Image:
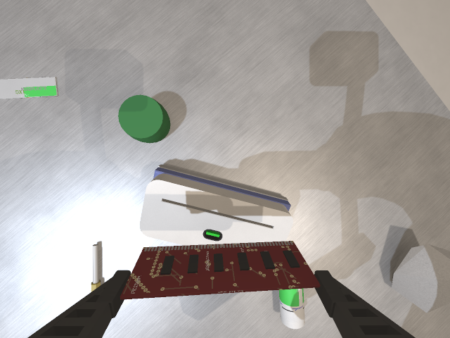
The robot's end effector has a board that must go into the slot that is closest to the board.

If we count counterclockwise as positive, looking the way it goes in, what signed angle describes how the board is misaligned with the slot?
15°

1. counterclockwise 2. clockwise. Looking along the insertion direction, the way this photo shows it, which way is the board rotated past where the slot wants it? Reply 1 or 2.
1

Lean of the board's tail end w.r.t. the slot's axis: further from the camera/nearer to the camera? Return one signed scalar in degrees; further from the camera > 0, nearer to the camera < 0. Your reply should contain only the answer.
1

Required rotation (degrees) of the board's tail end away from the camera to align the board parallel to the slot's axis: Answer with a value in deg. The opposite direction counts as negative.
-1

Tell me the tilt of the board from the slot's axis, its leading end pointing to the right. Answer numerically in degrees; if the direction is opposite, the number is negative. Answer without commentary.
-4

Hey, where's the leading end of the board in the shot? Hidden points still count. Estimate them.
(220, 244)

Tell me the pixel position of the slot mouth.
(219, 214)

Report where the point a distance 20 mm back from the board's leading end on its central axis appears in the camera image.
(222, 269)

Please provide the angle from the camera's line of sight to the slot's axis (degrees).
29

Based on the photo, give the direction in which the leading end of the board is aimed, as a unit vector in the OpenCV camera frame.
[-0.08, -0.30, 0.95]

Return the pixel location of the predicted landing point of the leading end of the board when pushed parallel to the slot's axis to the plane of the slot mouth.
(221, 213)

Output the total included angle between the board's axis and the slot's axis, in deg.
4
